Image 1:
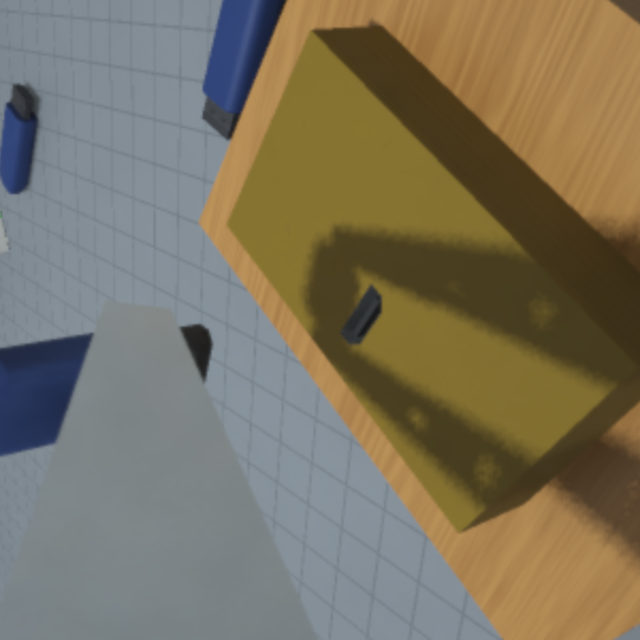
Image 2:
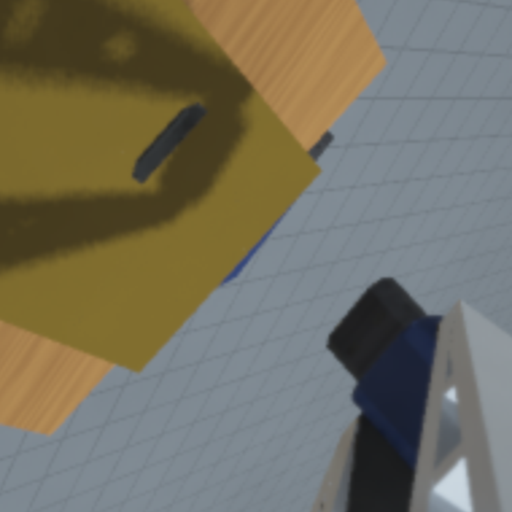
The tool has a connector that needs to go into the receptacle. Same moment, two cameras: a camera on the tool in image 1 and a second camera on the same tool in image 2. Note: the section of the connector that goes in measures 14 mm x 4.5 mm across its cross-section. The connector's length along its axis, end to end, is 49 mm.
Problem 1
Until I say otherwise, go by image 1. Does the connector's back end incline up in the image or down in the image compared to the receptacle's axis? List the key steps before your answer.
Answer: Tip at [201, 362]
30 mm back along its center line: [62, 390]
If it were straight, that would be at [58, 399]
The difference has a component of 8.4 px up in the image
At about 5.87 px/mm, that's 8.4 / 5.87 = 1.4 mm
Its back end leans asin(1.4 / 30) = 3° that way, so its tip points down in the image
So: Up
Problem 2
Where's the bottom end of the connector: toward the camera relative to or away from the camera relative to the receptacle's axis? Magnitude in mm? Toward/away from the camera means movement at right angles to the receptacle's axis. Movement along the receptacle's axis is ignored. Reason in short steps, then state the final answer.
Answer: Image 1: tip at [201, 362], receptacle at [362, 318]
Image 2: tip at [355, 311], receptacle at [167, 141]
Let g be the gap along the axis, d the offset away from image 1's camera, and s the offset downward in image 1
s ≈ 0.2 mm
In image 1 it looks 30.2 mm out along the axis: 0.73 g + 0.68 d = 30.2
In image 2 it looks -0.2 mm across the axis (down is positive): -0.85 d - 0.53 s = -0.2
Solving: g = 41.3 mm, d = 0.1 mm
So: Away, 0.1 mm
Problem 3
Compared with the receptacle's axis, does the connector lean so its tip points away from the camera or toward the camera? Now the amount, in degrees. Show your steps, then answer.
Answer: If it were straight, the connector would be seen about 58° from end-on
It's seen about 53° from end-on
Its back end leans 58 - 53 = 5° toward the camera, so its tip points away from the camera
So: Away, 5°
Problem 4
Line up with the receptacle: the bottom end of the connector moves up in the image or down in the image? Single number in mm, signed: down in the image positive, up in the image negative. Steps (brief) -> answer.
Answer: Tip at [201, 362], receptacle at [362, 318]
Gap along the axis ≈ 41.0 mm
Pushed straight in, it lands at [362, 319]
Its miss has a component of 0.9 px down in the image
Scale that way ≈ 4.79 px/mm
Offset = 0.9 / 4.79 = 0.2 mm
So: -0.2
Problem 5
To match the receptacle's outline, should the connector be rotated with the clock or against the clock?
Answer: with
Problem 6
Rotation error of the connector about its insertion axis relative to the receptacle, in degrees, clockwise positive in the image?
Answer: -21
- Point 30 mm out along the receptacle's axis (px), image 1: [248, 348]
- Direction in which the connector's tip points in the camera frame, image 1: [0.83, -0.17, 0.53]
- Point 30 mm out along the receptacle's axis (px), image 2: [302, 264]
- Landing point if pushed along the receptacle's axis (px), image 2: [167, 140]
